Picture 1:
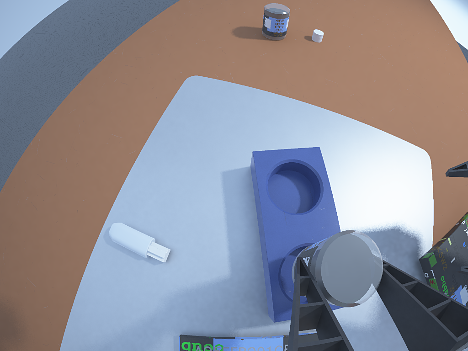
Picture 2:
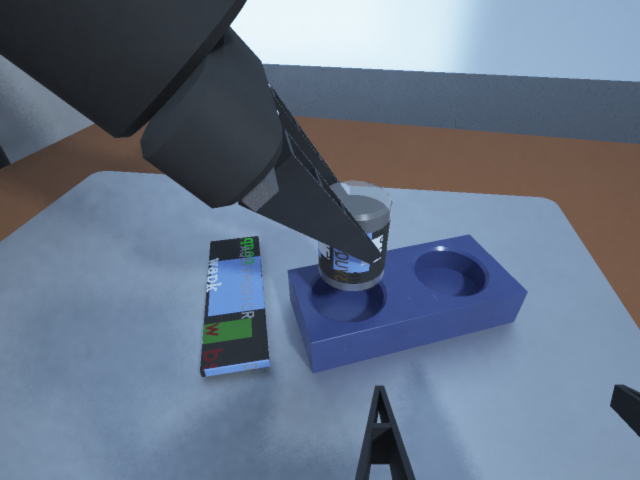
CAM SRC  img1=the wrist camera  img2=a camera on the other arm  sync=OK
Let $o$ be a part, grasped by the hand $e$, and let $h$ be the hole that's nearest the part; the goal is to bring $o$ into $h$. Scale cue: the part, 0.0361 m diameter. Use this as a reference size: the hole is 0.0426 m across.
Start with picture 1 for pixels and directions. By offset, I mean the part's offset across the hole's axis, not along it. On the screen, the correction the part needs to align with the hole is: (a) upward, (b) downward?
(b) downward
